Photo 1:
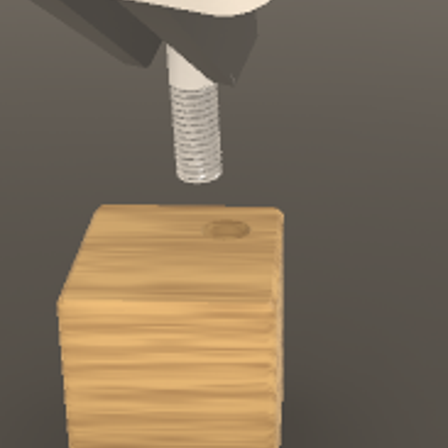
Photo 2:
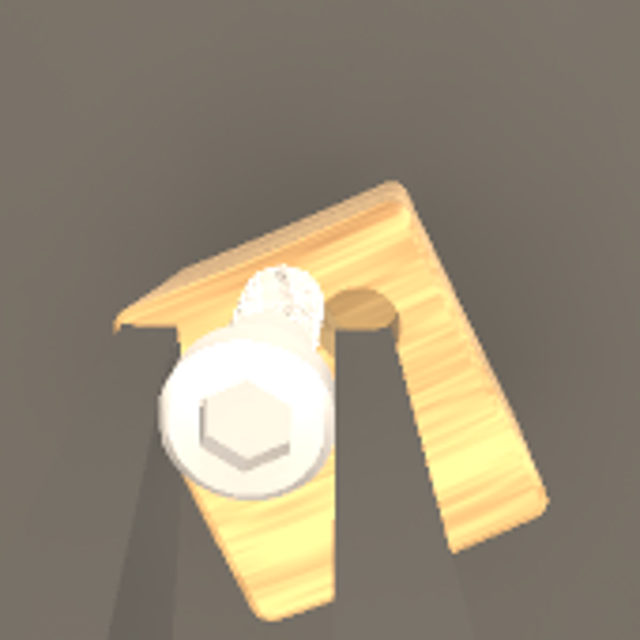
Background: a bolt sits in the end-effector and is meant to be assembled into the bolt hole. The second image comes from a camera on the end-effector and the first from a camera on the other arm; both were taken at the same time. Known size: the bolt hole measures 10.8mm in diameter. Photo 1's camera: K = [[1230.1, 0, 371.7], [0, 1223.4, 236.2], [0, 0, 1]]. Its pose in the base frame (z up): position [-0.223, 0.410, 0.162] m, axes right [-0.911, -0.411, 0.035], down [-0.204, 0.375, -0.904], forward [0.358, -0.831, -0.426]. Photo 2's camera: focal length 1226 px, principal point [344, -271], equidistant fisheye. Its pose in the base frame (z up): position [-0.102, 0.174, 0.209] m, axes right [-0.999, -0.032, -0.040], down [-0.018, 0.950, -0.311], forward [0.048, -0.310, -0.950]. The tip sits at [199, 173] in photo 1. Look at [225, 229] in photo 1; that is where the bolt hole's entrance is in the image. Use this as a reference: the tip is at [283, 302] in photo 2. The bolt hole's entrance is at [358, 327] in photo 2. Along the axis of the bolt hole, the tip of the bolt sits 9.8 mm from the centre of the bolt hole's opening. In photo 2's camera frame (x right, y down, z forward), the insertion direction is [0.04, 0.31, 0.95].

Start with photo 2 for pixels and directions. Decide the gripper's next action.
Swing the bolt's tail end 6° up in the image, pivoting on its tip. Shift the bolt 8.7 mm right and 4.7 mm down in the image. Then push it straight in.
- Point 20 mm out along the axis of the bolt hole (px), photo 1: [224, 143]
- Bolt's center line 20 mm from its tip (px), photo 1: [193, 89]
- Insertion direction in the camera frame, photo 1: [-0.04, 0.90, 0.43]
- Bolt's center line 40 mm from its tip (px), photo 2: [250, 410]
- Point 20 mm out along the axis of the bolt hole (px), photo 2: [353, 356]
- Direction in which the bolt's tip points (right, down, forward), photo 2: [0.03, 0.21, 0.98]
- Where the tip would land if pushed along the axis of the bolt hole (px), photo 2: [290, 291]
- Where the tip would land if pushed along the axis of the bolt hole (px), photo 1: [200, 214]
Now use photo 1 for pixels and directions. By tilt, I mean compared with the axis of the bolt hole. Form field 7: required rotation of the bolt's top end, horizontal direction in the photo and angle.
Right, 2°
